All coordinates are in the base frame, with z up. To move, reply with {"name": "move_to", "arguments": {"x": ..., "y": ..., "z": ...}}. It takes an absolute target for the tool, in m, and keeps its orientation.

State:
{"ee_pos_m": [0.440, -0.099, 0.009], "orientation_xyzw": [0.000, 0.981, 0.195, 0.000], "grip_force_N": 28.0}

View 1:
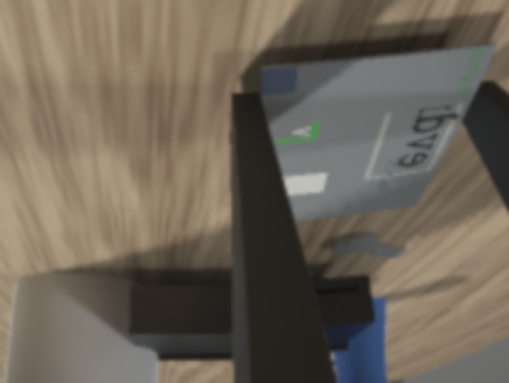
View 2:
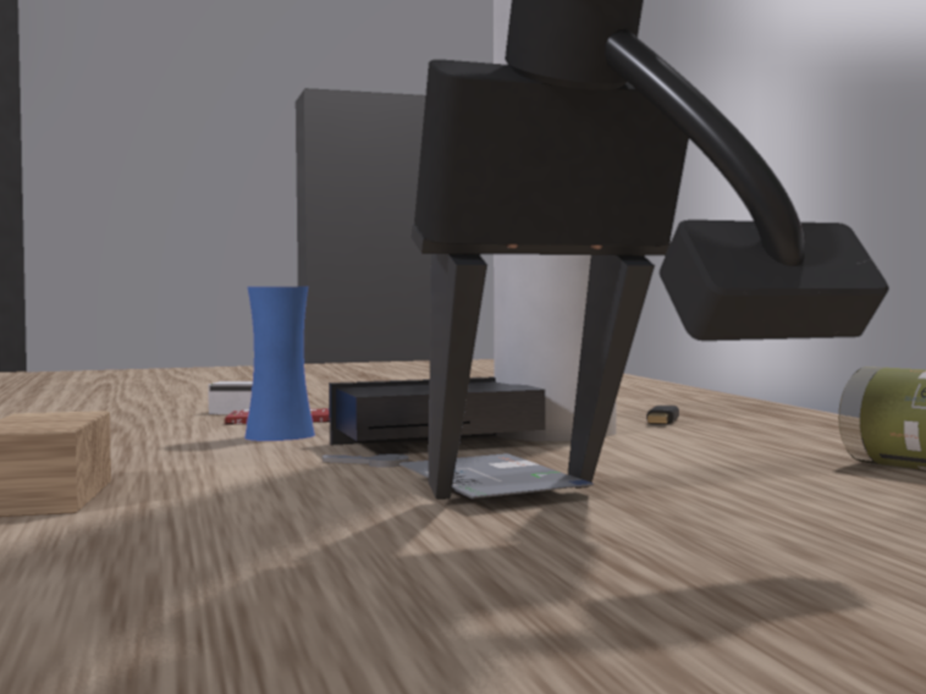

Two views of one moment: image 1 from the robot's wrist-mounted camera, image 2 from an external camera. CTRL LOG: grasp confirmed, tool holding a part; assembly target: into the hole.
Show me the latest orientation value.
[0.000, 0.981, 0.195, 0.000]
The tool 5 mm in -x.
{"name": "move_to", "arguments": {"x": 0.435, "y": -0.099, "z": 0.009}}
